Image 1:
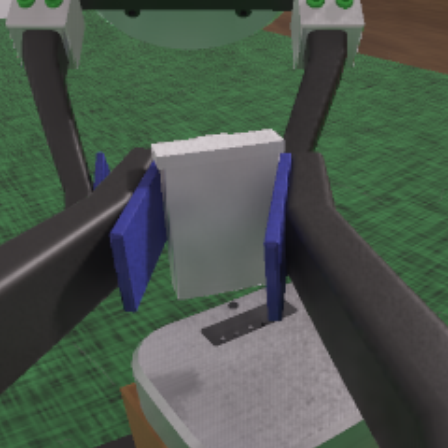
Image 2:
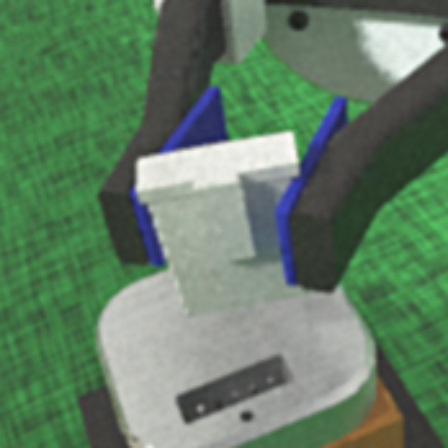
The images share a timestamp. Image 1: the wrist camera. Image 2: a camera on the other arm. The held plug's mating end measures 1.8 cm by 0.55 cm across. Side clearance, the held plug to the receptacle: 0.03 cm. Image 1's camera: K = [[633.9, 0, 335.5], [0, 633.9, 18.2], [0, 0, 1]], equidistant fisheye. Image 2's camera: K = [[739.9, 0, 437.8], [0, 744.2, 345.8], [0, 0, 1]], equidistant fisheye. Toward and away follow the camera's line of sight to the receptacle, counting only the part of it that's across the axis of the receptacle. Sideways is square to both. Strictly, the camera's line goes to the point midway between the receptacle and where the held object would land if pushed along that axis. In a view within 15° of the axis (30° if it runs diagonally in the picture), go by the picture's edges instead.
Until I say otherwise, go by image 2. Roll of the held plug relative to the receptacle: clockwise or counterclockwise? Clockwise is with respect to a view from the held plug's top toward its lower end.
clockwise
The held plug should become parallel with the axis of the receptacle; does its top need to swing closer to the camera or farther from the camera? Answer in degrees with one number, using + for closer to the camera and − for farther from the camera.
-2
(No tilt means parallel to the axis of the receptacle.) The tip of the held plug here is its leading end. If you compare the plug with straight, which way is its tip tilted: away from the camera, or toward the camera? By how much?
Away from the camera, 2 degrees
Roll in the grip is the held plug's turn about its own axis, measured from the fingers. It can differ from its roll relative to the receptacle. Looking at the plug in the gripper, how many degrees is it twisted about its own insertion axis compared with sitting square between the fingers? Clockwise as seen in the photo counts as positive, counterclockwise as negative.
-24°
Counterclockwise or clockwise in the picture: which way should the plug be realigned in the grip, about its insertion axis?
clockwise
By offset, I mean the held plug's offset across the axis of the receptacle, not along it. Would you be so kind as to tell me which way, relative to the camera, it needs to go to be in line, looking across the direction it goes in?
Toward the camera
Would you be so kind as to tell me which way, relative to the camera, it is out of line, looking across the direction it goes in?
Away from the camera
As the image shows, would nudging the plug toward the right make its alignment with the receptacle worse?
Yes
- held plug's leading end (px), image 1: [228, 283]
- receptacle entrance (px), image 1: [249, 321]
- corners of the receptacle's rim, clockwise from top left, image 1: [198, 330], [281, 296], [299, 311], [214, 347]
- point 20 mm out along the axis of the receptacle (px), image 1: [242, 230]
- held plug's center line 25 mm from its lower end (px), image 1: [217, 142]
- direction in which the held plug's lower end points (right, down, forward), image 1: [0.01, 0.99, 0.14]
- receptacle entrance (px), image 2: [233, 388]
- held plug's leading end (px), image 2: [246, 292]
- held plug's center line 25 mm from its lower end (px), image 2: [215, 160]
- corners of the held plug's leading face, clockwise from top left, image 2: [185, 289], [304, 268], [309, 296], [187, 318]
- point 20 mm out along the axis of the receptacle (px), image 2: [208, 302]
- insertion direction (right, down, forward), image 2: [-0.04, 0.62, 0.79]
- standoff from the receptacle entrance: 14 mm
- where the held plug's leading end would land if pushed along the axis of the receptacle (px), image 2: [259, 351]
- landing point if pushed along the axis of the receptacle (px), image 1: [234, 346]
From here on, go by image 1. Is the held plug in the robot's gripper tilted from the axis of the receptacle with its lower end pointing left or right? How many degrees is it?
0°
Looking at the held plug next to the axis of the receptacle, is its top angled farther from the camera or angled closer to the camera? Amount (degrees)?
farther, 3°
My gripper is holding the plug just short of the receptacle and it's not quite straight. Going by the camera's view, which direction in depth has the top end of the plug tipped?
Away from the camera
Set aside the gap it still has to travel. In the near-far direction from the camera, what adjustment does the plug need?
Move it farther from the camera.
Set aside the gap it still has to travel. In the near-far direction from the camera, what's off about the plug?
It's too near the camera.
